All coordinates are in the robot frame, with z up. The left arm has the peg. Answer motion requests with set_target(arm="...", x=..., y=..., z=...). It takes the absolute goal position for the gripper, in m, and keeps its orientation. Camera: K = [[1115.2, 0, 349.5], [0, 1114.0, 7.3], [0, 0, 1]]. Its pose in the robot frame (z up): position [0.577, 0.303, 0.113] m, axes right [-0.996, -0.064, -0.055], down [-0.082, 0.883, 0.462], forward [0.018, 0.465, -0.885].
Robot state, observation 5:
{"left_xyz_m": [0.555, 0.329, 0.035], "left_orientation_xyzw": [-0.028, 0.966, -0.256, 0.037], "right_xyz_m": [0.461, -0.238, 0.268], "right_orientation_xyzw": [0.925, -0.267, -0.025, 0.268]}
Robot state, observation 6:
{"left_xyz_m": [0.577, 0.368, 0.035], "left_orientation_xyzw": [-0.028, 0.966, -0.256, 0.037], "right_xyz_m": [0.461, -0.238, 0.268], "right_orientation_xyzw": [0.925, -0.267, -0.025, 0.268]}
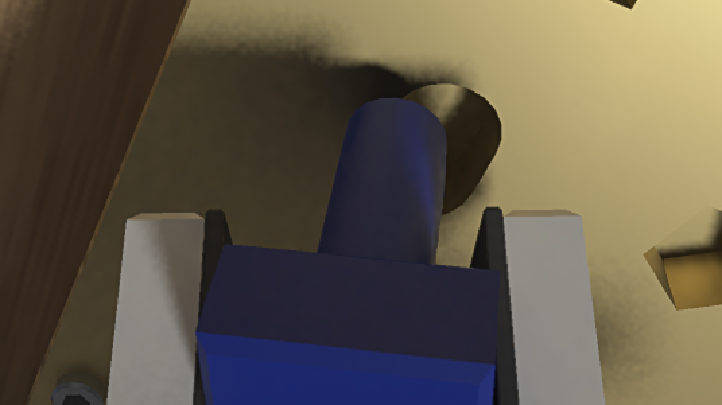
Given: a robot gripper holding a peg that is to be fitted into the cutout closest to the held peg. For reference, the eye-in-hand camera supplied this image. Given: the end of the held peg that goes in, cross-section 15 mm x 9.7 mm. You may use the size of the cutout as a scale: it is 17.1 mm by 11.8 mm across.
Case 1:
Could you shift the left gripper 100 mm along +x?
set_target(arm="left", x=0.677, y=0.368, z=0.035)

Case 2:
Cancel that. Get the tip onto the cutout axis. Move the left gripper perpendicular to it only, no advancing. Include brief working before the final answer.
Now at [0.577, 0.368, 0.035]
Move by [-0.004, 0.003, 0.000]
x: 0.577 - 0.004 = 0.573
y: 0.368 + 0.003 = 0.371
z: 0.035 + 0.000 = 0.035
Final answer: set_target(arm="left", x=0.573, y=0.371, z=0.035)
